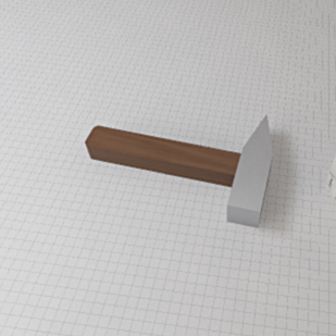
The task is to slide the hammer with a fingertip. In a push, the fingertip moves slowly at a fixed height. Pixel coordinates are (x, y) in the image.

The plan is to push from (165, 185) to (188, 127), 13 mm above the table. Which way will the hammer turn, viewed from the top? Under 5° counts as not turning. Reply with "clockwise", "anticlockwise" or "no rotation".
clockwise
